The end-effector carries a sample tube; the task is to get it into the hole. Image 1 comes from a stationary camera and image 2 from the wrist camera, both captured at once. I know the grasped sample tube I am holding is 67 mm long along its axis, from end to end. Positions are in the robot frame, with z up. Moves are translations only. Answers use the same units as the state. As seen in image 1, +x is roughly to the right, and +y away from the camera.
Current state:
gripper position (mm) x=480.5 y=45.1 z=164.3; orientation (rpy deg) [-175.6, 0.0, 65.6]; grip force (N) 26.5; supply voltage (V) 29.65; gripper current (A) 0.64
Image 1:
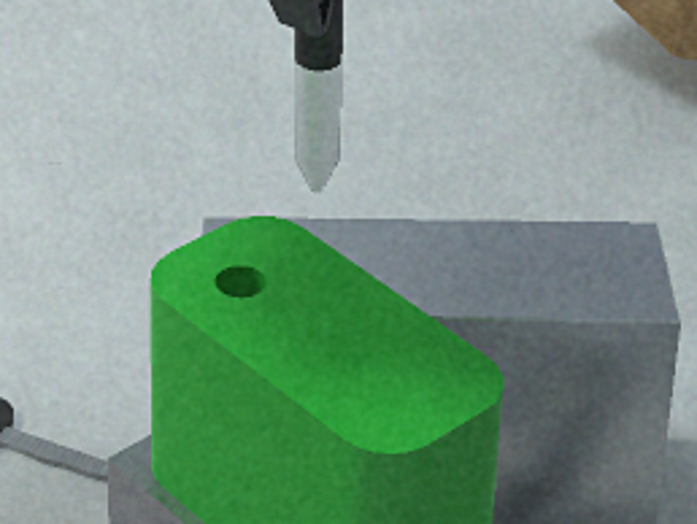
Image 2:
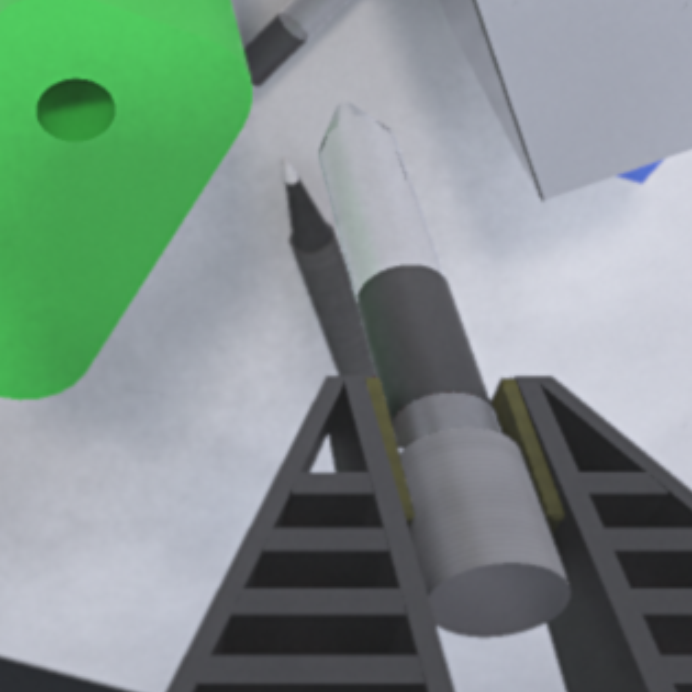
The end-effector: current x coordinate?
480.5 mm
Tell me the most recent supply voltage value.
29.65 V
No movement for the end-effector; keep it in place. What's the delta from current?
x=0.0 y=0.0 z=0.0
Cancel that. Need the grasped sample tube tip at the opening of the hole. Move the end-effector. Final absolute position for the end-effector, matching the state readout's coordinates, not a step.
x=466.7 y=13.8 z=164.1
